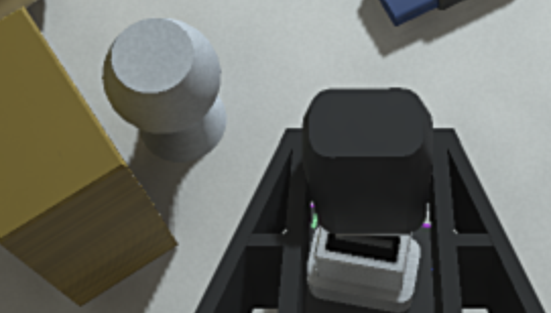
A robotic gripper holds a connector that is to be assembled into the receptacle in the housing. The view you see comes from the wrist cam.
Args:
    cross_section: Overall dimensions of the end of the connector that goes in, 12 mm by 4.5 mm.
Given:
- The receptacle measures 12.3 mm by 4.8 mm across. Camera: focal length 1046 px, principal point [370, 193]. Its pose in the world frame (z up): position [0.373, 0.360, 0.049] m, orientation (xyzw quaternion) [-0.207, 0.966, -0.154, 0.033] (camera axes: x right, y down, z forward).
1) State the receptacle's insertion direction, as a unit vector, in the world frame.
[0.00, 0.00, -1.00]
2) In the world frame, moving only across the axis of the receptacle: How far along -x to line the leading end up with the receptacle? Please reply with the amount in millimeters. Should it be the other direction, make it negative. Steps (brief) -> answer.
Move right ≈ -1.7 mm, along [-0.91, -0.42, 0.00]
Move farther from the camera ≈ -0.1 mm, along [0.42, -0.91, 0.00]
x: -1.7 × -0.91 + -0.1 × 0.42 = 1.5 mm
Final answer: -1.5
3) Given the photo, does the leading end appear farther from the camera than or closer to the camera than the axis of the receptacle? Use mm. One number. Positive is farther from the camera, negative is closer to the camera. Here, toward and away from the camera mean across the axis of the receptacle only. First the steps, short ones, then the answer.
Leading end at [373, 222], receptacle at [362, 243]
Gap along the axis ≈ 12.1 mm
Pushed straight in, it lands at [373, 243]
Its miss has a component of 0.5 px farther from the camera
Scale that way ≈ 5.74 px/mm
Offset = 0.5 / 5.74 = 0.1 mm
Final answer: 0.1
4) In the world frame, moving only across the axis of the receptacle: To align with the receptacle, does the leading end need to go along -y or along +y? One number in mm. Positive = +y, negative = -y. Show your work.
Move right ≈ -1.7 mm, along [-0.91, -0.42, 0.00]
Move farther from the camera ≈ -0.1 mm, along [0.42, -0.91, 0.00]
y: -1.7 × -0.42 + -0.1 × -0.91 = 0.8 mm
Final answer: 0.8
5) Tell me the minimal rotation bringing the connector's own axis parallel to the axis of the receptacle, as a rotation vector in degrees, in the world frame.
[1, -1, 0]
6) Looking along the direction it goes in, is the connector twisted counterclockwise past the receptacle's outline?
Yes.
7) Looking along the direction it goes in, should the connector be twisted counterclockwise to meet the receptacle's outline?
No.
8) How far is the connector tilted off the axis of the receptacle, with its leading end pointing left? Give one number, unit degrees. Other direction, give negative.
-1
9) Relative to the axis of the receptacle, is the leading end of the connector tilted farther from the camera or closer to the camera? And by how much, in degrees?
1° farther
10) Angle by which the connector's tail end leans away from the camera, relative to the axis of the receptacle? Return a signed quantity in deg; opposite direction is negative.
-1
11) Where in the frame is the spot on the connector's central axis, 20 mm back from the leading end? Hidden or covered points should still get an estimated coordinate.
[370, 184]
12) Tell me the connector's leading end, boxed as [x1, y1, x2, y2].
[335, 208, 411, 236]
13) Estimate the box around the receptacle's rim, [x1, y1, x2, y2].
[324, 223, 401, 263]
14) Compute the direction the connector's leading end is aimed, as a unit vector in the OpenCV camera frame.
[0.02, 0.30, 0.95]
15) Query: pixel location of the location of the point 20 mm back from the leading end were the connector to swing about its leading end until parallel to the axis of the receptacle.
[373, 181]
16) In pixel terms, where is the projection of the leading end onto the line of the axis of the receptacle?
[362, 223]
